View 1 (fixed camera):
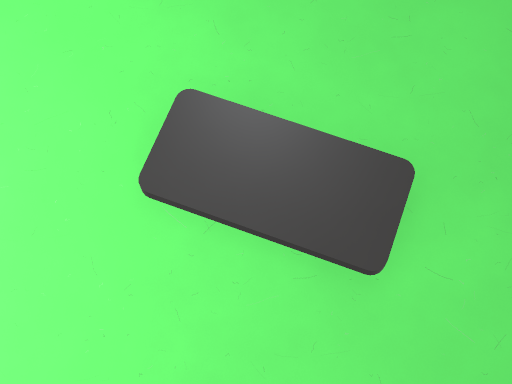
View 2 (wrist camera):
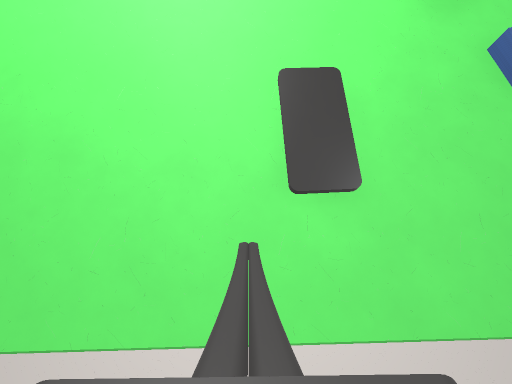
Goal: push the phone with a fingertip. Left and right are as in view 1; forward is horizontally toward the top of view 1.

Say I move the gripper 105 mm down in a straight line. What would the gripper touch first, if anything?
Nothing
